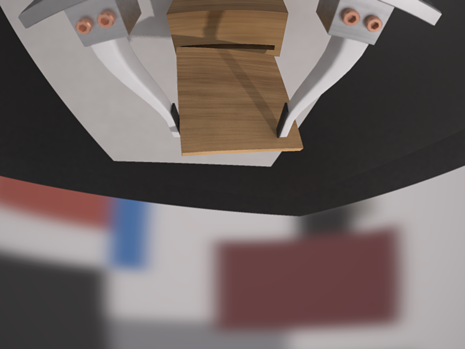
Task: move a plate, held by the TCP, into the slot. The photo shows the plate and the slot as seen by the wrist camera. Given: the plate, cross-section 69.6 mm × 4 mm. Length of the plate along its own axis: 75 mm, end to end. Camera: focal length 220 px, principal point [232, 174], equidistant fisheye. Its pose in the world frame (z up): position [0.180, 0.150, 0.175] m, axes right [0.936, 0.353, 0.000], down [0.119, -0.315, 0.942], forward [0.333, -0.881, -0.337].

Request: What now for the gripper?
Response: Tilt the plate's back end 9° left and 5° toward the camera, pivoting on its leading end. Roll it 15° counterclockwise, as seen from its back end. Move the plate 5 mm away from the camera. Then push it straight in.
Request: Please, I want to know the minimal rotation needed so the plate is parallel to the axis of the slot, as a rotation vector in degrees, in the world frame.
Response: [-2, -10, 0]
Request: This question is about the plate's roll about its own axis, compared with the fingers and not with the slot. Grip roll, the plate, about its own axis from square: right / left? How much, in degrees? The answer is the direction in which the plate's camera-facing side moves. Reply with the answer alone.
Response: Right, 16°
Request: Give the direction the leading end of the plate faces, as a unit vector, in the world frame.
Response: [-0.18, 0.03, -0.98]
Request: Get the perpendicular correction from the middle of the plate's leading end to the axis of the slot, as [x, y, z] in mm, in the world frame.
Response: [1.6, -5.1, 0.0]
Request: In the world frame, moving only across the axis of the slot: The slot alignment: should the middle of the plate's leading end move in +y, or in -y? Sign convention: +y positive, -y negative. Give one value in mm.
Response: -5
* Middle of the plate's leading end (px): [227, 51]
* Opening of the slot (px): [227, 46]
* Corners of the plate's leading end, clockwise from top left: [176, 46], [273, 55], [271, 58], [176, 51]
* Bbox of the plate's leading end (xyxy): [176, 46, 273, 58]
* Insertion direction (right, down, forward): [0.00, -0.94, 0.34]
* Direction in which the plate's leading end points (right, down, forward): [-0.16, -0.96, 0.25]
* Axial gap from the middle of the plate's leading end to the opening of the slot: 13 mm
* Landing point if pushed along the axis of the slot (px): [227, 40]
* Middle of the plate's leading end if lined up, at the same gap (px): [227, 57]
